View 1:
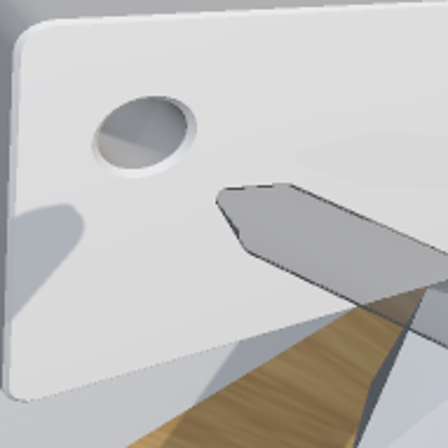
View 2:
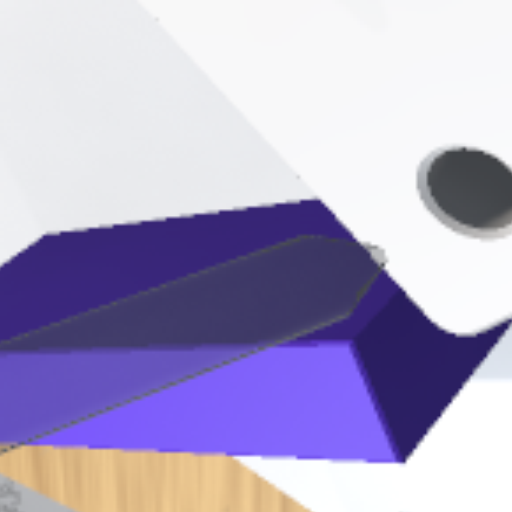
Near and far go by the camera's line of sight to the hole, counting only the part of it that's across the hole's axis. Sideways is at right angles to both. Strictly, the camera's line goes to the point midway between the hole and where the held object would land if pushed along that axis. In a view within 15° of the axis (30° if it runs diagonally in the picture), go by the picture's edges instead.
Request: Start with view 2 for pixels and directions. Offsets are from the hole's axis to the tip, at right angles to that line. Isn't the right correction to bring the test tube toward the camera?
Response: Yes

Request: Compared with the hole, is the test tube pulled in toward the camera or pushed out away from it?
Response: Pushed out

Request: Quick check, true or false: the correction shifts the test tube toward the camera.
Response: True

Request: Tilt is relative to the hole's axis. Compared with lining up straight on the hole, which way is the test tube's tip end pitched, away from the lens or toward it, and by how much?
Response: Toward the lens, 3°

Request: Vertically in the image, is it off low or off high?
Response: High

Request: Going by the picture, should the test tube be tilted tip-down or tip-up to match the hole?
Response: tip-up

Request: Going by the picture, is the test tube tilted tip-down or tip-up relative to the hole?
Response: tip-down

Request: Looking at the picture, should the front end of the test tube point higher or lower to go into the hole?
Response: higher
